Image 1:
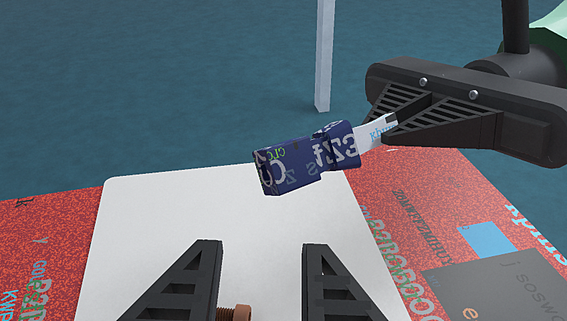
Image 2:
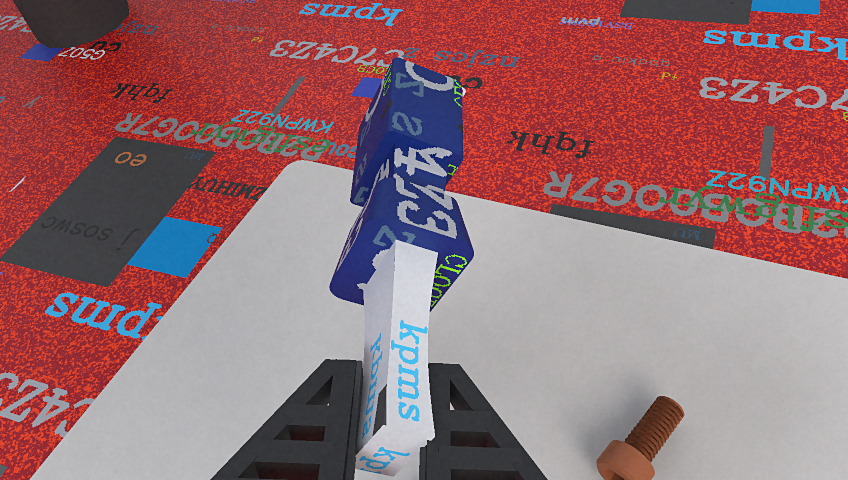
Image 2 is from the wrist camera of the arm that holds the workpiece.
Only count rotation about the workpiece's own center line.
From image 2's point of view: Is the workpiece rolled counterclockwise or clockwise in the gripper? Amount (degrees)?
22.4° clockwise
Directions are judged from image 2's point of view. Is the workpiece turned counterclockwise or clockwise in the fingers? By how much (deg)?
22.4° clockwise
